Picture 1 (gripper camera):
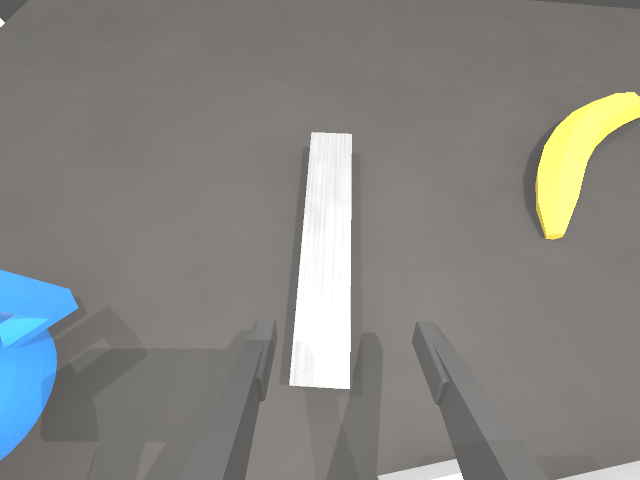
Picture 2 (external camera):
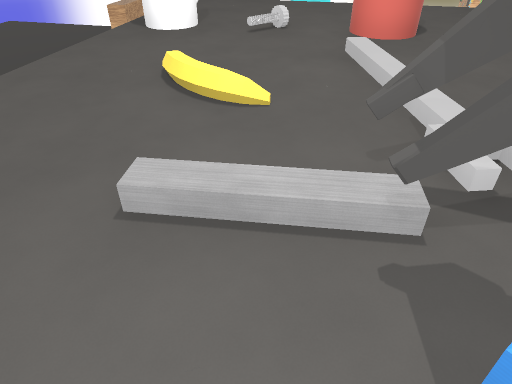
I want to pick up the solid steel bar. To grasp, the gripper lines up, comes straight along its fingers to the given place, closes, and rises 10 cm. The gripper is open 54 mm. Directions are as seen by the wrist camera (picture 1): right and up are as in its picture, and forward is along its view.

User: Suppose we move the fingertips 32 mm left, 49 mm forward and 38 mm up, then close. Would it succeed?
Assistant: No.

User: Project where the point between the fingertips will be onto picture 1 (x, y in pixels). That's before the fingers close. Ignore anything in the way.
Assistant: (281, 235)

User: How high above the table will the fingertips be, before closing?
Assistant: 10 mm
